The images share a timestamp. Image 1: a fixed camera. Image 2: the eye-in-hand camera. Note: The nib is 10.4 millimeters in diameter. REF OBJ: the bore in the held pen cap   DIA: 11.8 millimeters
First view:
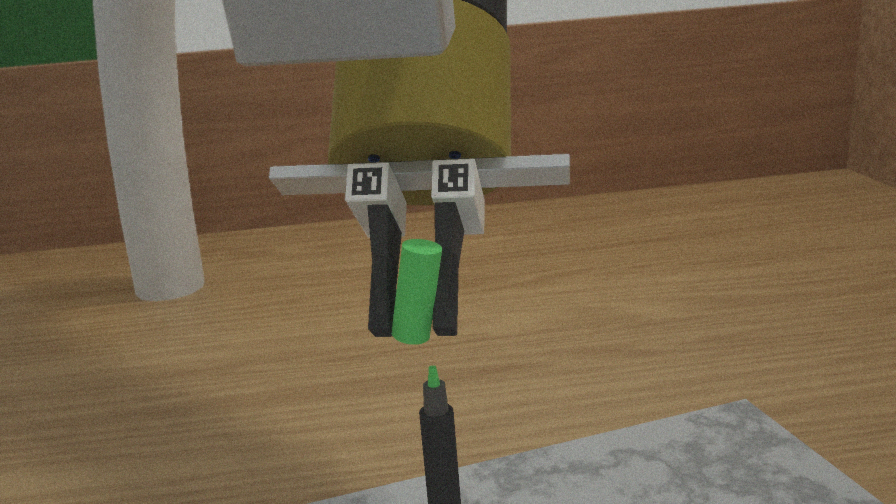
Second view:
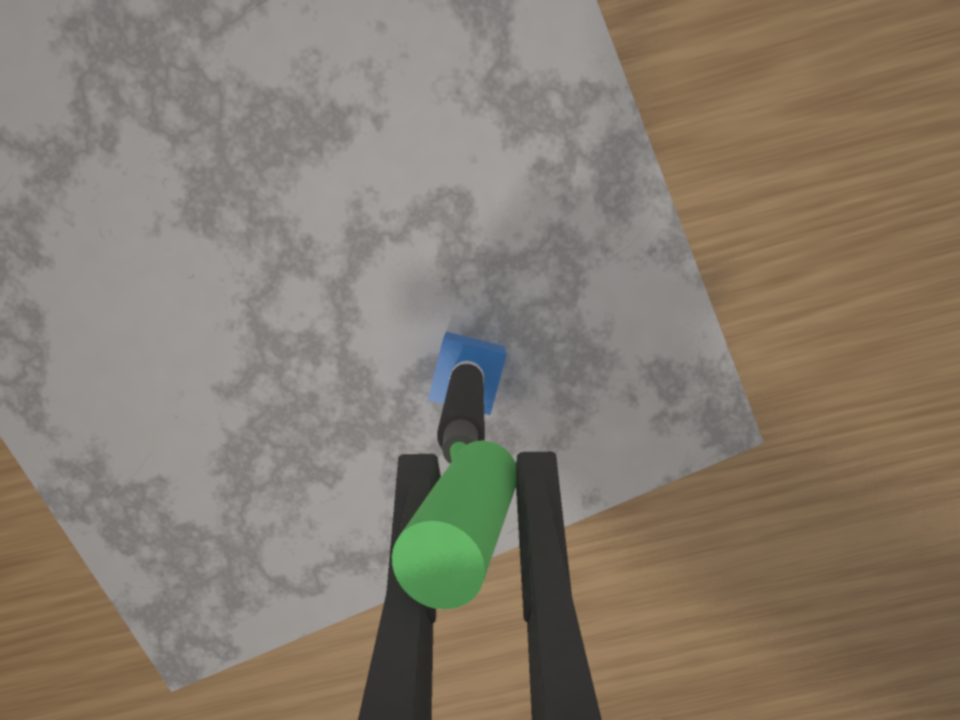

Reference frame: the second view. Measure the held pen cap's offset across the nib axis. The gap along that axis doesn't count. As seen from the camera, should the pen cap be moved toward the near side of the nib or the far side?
far

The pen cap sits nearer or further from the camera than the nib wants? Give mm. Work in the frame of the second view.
Nearer, 4.4 mm.

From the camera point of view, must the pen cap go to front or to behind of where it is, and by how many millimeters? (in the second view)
To behind, 4.4 mm

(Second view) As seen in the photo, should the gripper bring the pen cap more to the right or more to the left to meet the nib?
It should bring it more to the left.

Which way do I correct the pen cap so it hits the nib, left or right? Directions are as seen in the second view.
left

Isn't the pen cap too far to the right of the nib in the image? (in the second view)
Yes

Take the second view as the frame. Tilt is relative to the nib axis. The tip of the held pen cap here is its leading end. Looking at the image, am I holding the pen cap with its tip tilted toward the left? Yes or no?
No

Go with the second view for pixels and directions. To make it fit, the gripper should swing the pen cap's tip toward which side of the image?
Left

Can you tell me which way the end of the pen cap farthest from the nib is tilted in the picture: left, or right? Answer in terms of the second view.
Left
